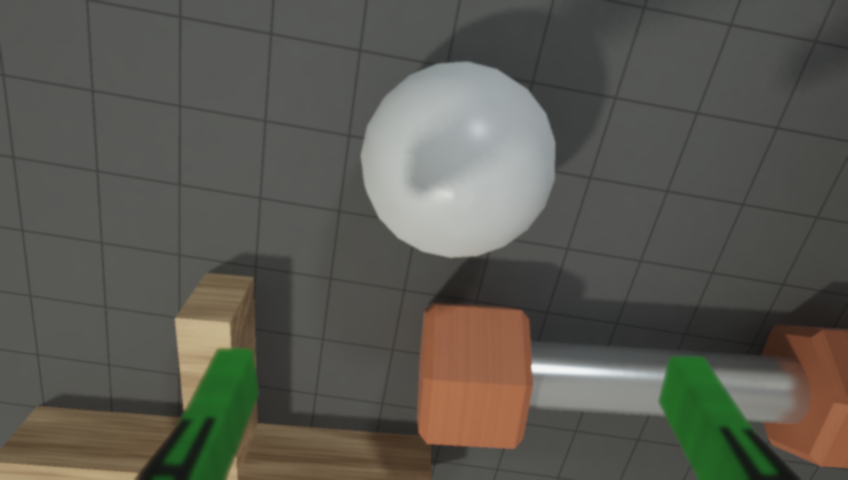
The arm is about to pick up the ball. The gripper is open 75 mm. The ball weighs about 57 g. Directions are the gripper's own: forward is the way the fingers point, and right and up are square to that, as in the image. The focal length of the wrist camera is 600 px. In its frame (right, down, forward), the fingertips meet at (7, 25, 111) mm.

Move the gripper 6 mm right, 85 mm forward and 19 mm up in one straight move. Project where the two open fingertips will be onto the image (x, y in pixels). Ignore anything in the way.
(343, 141) and (594, 147)

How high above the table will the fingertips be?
25 mm

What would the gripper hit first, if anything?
Nothing

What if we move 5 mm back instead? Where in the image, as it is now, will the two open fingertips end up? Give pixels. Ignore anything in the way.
(249, 391) and (673, 399)

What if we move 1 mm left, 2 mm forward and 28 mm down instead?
(266, 473) and (624, 479)

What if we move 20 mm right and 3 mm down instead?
(367, 385) and (767, 392)
